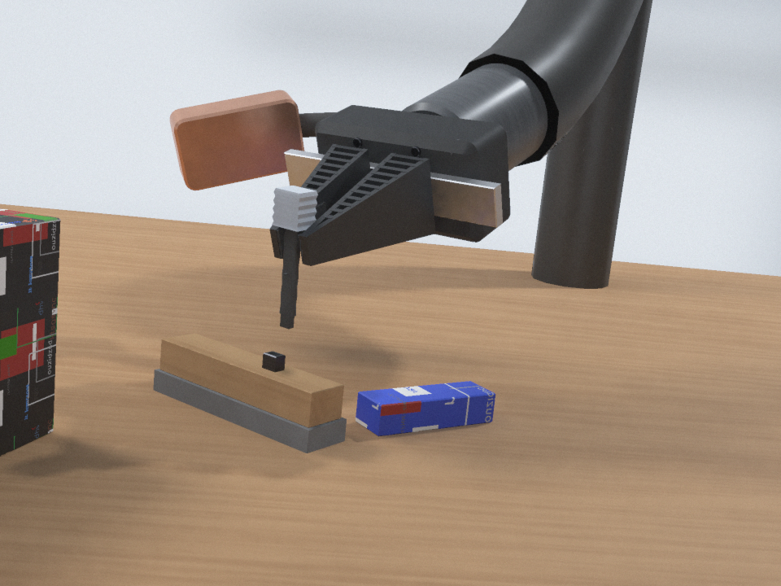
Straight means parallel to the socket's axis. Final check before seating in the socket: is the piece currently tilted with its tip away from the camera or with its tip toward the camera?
It is tilted with its tip 4° away from the camera.
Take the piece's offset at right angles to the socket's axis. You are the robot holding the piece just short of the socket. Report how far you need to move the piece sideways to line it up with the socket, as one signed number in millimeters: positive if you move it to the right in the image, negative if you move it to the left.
-4.4 mm
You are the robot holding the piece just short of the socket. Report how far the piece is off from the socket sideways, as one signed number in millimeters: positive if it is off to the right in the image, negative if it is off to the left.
+4.4 mm
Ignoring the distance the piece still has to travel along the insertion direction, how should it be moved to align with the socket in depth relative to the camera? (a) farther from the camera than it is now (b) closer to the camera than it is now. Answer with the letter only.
b
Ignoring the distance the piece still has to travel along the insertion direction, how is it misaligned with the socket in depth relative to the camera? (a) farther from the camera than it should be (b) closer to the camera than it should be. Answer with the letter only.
a
